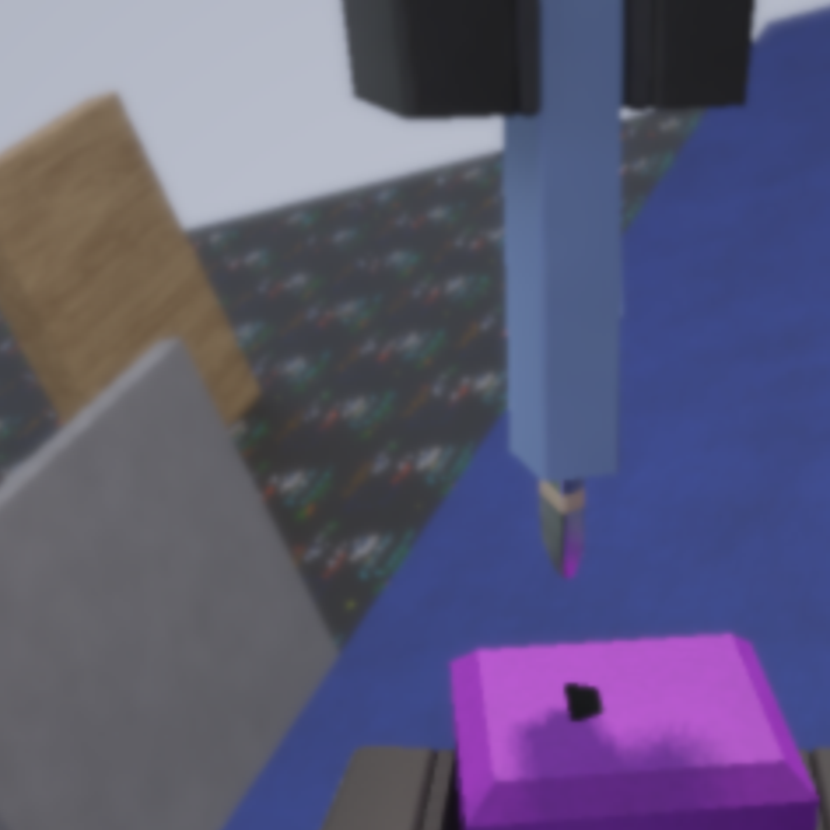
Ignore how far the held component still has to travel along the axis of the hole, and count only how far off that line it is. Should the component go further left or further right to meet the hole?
right
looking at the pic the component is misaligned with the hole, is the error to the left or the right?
to the left
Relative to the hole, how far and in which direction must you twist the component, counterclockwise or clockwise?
Twist it 13.7° clockwise.
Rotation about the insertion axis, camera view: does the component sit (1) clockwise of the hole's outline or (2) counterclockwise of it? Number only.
2
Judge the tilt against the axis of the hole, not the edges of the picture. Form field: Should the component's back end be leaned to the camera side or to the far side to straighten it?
The back end should be leaned 3.8° to the camera side.
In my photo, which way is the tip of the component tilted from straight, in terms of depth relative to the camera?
Toward the camera
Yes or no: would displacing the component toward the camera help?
Yes
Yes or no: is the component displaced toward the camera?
No
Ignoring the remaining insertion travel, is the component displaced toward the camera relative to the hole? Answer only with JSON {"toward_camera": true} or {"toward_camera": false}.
{"toward_camera": false}
